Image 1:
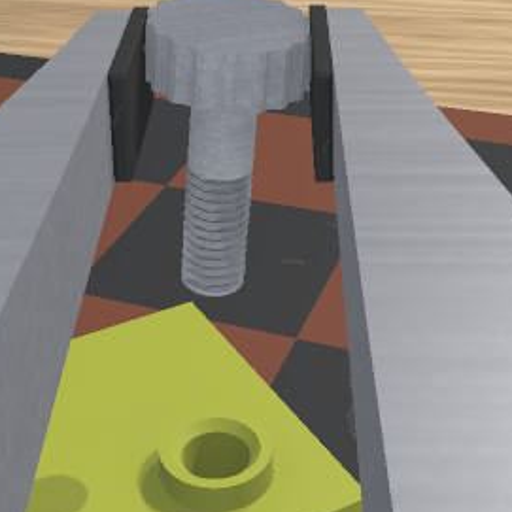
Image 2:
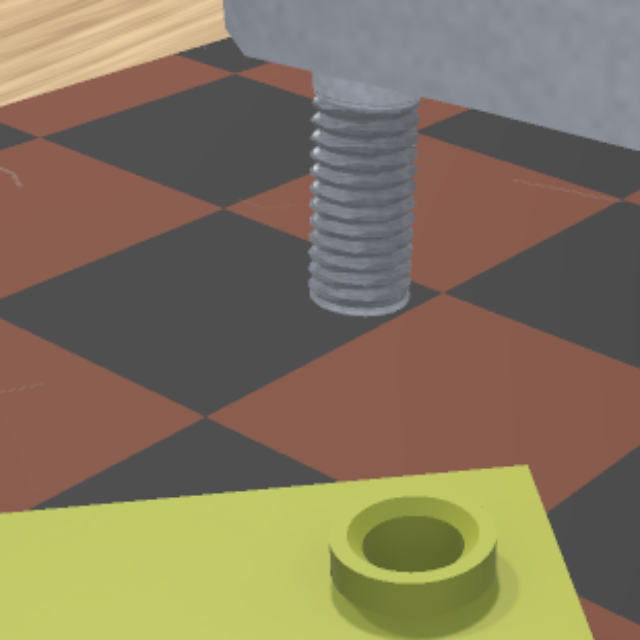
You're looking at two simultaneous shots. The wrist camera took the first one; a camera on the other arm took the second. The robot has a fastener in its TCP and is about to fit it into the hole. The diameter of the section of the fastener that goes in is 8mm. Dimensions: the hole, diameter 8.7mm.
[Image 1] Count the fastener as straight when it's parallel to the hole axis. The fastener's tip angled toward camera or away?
away
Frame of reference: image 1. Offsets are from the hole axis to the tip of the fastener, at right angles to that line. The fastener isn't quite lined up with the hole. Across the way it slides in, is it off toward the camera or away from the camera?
away
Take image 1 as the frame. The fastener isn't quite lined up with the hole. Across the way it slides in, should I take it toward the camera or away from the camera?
toward
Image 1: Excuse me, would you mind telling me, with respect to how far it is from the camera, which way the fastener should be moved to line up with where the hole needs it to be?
Nearer the camera
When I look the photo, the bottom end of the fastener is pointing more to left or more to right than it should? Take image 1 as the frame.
left
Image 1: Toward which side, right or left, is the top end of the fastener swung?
right
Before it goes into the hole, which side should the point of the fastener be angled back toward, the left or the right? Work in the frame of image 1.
It should be angled back toward the right.
